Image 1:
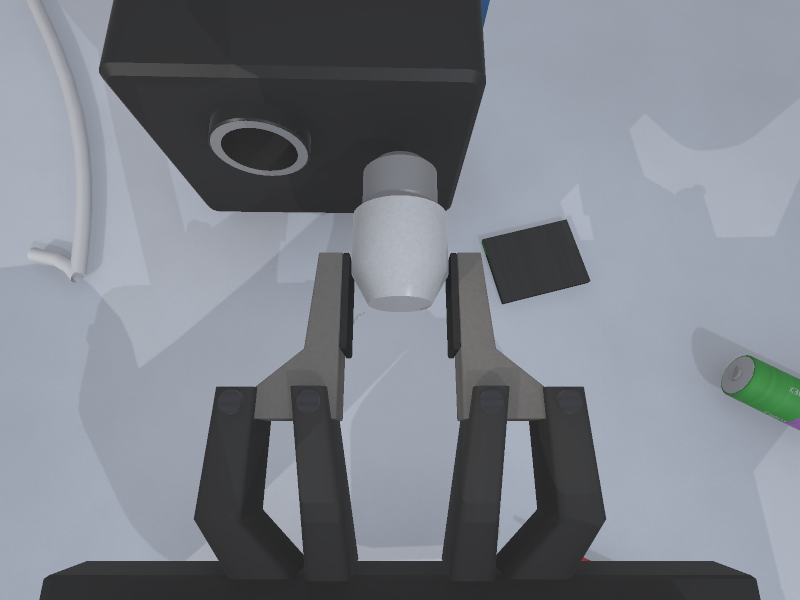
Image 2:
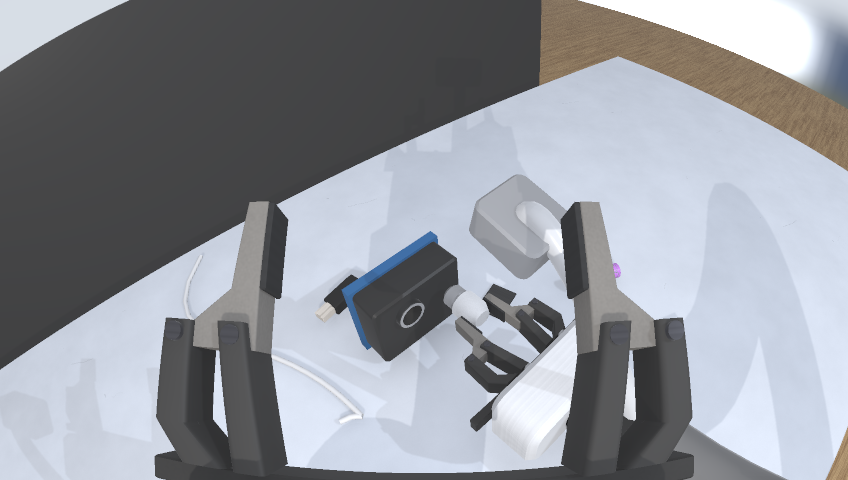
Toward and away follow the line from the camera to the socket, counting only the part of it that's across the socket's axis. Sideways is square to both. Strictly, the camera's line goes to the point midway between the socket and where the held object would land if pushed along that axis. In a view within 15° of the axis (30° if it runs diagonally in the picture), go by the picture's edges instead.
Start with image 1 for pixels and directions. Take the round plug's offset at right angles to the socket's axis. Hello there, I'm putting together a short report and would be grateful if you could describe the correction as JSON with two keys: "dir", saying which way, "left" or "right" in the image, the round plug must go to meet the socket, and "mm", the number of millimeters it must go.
{"dir": "left", "mm": 34.0}
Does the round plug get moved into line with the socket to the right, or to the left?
left
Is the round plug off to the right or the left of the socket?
It's off to the right.
